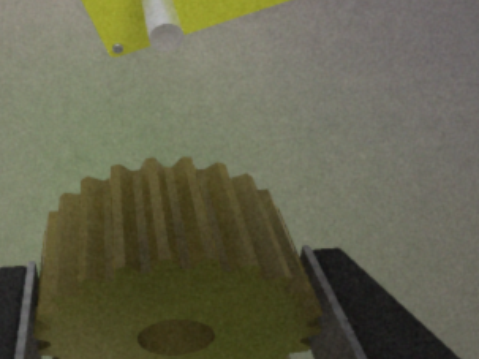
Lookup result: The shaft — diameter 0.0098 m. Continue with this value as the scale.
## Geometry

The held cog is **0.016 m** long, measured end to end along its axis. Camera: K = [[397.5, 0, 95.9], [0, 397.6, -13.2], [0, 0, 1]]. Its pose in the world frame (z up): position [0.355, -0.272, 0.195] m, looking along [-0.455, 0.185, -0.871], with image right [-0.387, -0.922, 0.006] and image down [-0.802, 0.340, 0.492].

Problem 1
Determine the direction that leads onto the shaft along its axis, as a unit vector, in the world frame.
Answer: [0.00, 0.00, -1.00]

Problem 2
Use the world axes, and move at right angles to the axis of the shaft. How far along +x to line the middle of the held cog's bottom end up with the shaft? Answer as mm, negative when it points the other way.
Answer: 11.1

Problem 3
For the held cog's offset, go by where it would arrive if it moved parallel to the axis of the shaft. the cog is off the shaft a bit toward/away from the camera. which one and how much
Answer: away, 13.0 mm

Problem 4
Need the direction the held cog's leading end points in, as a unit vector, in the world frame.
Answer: [-0.02, 0.01, -1.00]

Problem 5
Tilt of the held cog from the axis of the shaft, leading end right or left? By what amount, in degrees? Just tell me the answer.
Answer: 0 degrees

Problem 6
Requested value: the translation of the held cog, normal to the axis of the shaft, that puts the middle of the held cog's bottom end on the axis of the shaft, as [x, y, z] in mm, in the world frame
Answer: [11.1, -12.2, 0.0]

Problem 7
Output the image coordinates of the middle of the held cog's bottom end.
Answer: (161,236)

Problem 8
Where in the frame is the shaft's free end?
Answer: (166,37)

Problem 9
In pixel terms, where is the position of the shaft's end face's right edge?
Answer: (183,34)

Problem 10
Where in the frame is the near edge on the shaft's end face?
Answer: (164,23)

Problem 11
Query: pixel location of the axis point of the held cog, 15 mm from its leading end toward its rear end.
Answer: (174,328)

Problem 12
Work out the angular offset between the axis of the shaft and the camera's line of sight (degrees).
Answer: 38 degrees

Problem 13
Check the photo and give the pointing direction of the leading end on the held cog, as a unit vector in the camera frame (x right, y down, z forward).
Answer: [0.00, -0.47, 0.88]

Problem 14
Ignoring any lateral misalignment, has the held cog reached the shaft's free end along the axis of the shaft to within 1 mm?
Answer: No

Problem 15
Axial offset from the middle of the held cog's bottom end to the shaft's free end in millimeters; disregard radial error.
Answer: 45.4 mm

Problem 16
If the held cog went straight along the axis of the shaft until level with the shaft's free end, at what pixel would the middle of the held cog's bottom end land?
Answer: (138,78)

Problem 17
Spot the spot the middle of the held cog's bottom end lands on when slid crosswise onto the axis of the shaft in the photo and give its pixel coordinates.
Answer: (206,189)

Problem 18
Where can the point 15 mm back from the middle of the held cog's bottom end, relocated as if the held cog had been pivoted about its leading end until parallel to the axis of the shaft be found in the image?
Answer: (174,329)
